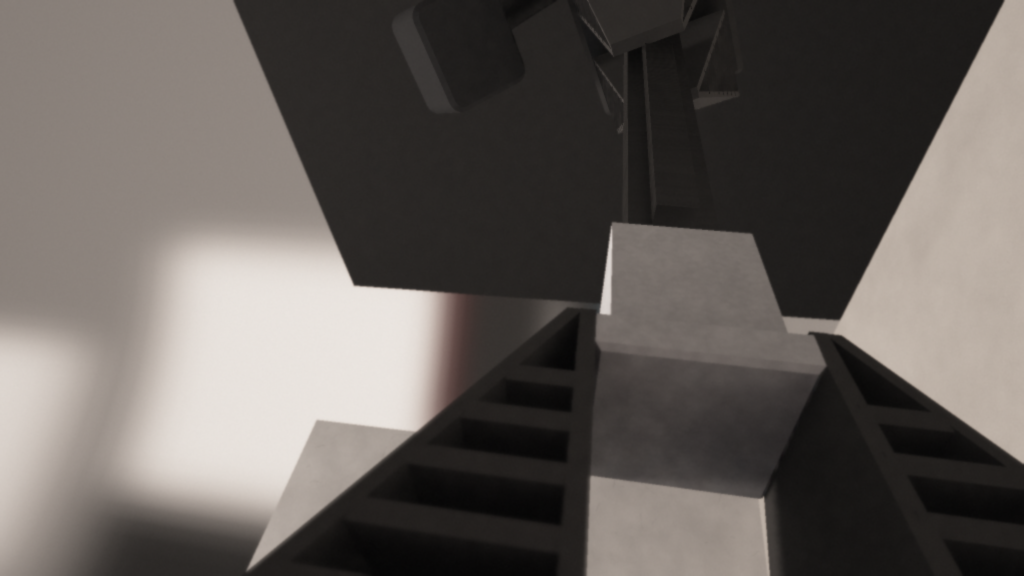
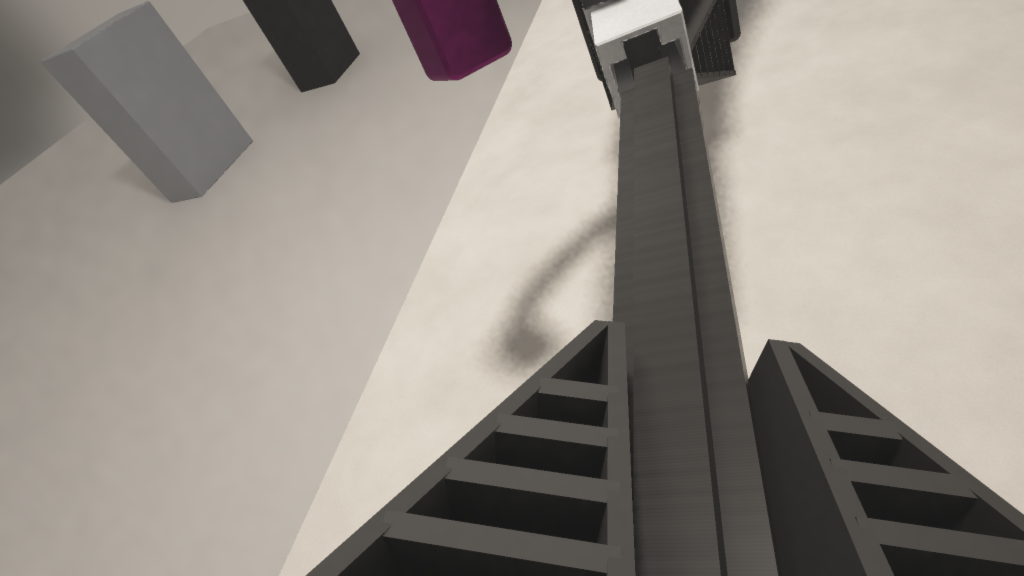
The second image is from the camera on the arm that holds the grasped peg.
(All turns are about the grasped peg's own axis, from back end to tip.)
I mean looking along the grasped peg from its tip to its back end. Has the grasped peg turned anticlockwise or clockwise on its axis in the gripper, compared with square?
Clockwise
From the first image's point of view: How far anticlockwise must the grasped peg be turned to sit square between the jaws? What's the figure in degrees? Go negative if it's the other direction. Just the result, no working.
24.4
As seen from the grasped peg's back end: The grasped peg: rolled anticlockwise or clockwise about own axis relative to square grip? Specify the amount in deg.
Anticlockwise, 24.4°
